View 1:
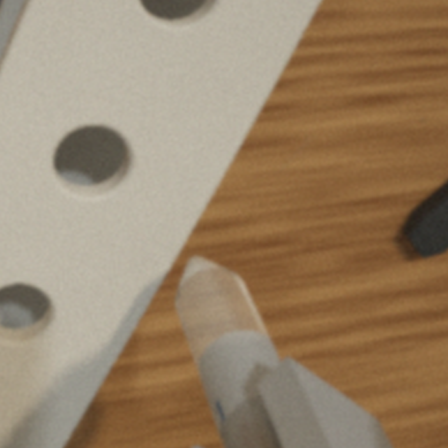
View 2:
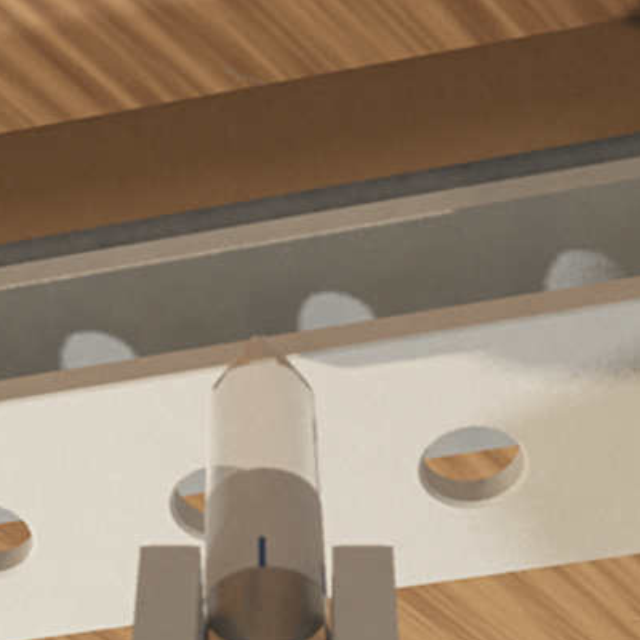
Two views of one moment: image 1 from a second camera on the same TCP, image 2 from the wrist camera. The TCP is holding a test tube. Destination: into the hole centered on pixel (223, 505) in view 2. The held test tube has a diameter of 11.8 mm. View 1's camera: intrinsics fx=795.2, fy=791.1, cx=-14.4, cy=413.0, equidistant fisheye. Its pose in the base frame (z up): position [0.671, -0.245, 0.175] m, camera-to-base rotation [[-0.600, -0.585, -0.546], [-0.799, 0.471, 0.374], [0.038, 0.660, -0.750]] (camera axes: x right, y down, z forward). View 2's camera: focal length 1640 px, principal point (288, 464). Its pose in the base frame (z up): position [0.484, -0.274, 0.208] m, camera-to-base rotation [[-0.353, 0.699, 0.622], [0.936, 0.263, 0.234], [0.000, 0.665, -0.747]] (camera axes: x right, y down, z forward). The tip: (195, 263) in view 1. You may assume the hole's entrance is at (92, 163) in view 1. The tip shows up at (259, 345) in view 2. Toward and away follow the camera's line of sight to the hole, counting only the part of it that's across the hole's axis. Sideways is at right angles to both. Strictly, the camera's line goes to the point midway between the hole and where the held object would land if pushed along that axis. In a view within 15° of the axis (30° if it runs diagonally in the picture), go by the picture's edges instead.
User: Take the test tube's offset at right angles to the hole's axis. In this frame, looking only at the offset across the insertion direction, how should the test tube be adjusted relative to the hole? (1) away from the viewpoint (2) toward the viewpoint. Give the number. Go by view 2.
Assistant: 1
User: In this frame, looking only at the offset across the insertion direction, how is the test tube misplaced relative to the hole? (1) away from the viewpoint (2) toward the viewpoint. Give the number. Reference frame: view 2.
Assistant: 2
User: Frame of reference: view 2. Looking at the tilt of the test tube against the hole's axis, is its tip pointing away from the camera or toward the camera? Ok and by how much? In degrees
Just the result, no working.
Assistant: Toward, 0.2°
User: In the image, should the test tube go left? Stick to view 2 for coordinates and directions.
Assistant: Yes
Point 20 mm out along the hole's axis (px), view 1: (114, 220)
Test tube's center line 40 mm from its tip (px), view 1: (260, 421)
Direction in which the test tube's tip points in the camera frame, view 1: [-0.02, -0.68, 0.74]
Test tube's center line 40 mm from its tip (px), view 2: (265, 601)
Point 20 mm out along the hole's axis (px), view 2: (218, 623)
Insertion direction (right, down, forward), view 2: [0.00, -0.66, 0.75]
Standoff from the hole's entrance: 1.1 mm
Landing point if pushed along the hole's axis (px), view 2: (260, 339)
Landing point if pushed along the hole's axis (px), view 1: (194, 260)
